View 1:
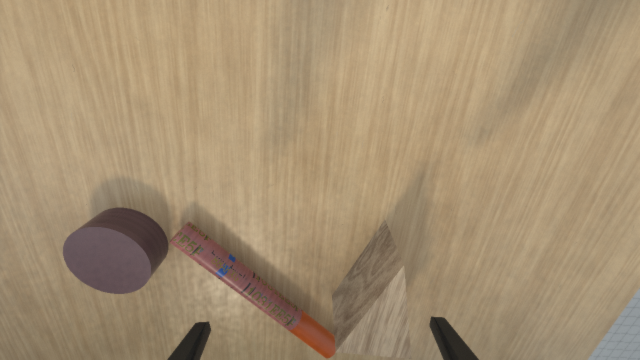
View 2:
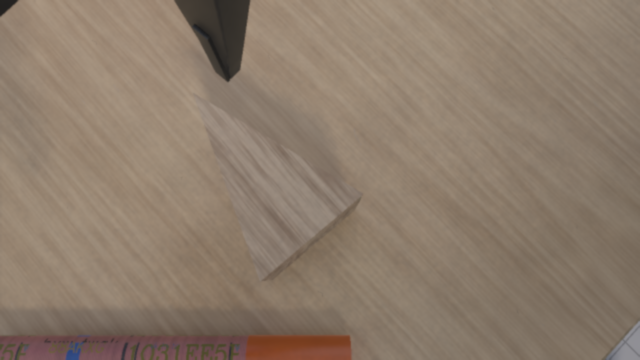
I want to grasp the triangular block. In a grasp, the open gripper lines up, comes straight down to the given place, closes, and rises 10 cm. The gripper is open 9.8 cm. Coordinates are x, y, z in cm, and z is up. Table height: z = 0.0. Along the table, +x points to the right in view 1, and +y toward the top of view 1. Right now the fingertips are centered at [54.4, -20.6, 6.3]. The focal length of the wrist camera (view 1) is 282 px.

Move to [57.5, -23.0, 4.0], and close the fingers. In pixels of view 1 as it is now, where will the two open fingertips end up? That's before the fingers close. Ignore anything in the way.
[287, 318] and [462, 314]

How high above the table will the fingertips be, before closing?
4.0 cm

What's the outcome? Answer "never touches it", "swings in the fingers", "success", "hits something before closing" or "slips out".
success
